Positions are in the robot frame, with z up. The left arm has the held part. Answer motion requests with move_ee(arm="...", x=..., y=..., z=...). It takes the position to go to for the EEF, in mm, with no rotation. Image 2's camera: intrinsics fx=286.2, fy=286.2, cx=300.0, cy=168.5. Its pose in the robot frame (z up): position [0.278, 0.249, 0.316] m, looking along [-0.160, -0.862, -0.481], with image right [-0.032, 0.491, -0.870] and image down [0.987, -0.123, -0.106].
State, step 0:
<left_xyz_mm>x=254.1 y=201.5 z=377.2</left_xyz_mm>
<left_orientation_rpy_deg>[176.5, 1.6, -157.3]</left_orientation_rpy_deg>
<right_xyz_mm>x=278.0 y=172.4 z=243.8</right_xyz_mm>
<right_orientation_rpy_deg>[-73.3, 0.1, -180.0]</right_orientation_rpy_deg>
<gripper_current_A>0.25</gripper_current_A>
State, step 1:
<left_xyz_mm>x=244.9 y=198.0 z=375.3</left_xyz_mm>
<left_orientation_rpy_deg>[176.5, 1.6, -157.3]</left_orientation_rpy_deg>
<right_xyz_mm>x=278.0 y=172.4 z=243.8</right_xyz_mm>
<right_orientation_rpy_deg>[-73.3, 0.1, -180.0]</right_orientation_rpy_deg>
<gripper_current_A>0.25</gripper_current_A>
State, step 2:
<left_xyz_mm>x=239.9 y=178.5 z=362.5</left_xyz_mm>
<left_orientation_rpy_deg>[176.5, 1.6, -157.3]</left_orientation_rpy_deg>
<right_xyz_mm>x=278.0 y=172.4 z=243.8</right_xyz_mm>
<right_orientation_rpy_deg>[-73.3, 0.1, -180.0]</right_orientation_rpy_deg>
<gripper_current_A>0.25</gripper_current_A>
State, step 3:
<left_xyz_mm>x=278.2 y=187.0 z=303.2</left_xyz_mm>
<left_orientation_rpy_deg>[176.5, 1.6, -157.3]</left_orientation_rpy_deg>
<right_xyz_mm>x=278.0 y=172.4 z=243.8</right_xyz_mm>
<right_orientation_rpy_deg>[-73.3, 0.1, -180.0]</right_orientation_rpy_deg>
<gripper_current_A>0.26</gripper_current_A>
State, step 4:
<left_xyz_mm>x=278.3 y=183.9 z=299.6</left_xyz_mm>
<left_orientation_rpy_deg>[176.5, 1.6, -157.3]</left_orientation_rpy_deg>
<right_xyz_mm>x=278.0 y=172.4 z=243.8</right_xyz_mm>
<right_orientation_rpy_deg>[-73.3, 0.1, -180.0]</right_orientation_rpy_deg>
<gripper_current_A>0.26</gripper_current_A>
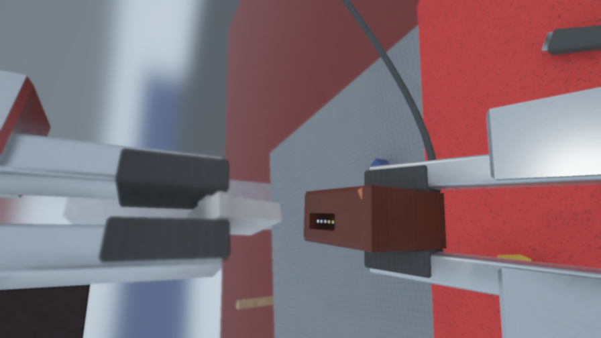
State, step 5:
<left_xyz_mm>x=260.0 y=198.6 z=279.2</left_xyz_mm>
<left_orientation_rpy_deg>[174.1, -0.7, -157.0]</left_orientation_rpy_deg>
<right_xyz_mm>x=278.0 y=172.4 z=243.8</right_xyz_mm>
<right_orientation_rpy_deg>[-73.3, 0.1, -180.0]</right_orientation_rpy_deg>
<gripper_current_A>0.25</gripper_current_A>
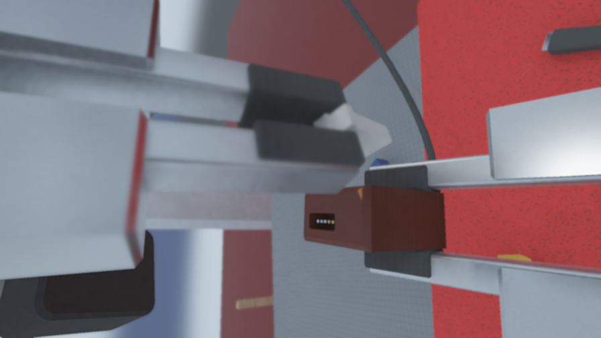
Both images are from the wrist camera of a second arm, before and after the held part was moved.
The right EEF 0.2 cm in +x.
move_ee(arm="right", x=280.0, y=172.4, z=243.8)
